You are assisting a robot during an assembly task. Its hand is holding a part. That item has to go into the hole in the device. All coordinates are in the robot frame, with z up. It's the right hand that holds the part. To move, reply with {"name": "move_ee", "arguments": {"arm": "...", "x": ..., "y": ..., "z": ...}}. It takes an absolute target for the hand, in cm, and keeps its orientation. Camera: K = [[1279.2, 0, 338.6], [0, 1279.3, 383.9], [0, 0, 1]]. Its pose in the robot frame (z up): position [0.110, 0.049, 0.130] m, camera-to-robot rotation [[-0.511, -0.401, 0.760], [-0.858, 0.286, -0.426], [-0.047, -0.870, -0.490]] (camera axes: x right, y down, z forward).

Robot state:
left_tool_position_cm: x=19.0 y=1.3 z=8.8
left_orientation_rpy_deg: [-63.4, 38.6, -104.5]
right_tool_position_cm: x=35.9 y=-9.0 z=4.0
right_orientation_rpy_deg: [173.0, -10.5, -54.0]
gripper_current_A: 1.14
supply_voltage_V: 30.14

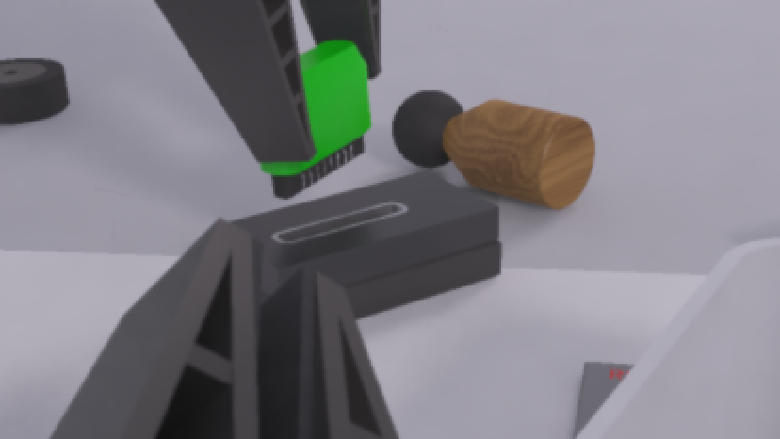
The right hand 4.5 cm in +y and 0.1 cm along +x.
{"name": "move_ee", "arguments": {"arm": "right", "x": 36.0, "y": -4.5, "z": 4.0}}
